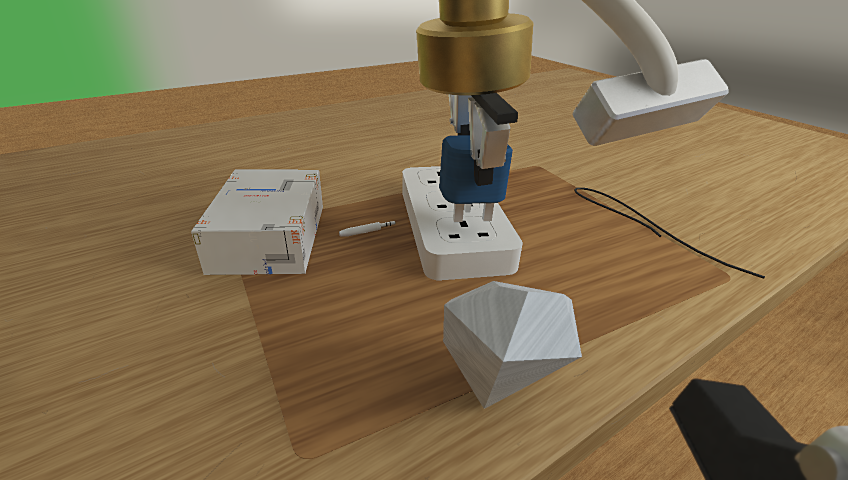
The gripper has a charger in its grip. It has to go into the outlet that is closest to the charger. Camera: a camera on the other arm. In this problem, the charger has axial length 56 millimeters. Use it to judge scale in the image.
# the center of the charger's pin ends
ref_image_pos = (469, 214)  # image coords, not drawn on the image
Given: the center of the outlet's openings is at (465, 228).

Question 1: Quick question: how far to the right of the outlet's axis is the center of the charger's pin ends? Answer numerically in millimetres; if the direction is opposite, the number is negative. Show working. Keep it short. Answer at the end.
Tip at (469, 214), outlet at (465, 228)
Gap along the axis ≈ 12.0 mm
Pushed straight in, it lands at (467, 228)
Its miss has a component of 1.9 px right
Scale that way ≈ 1.32 px/mm
Offset = 1.9 / 1.32 = 1.4 mm
=> +1.4
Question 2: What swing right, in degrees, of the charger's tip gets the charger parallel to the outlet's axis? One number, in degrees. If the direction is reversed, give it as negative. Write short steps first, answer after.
Tip at (469, 214)
30 mm back along its center line: (473, 177)
If it were straight, that would be at (472, 177)
The difference has a component of 0.7 px right
At about 1.41 px/mm, that's 0.7 / 1.41 = 0.5 mm
Its rear end leans asin(0.5 / 30) = 1° that way, so its tip points left
=> +1
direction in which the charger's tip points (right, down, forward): [-0.05, 0.86, 0.51]
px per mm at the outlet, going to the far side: 0.7
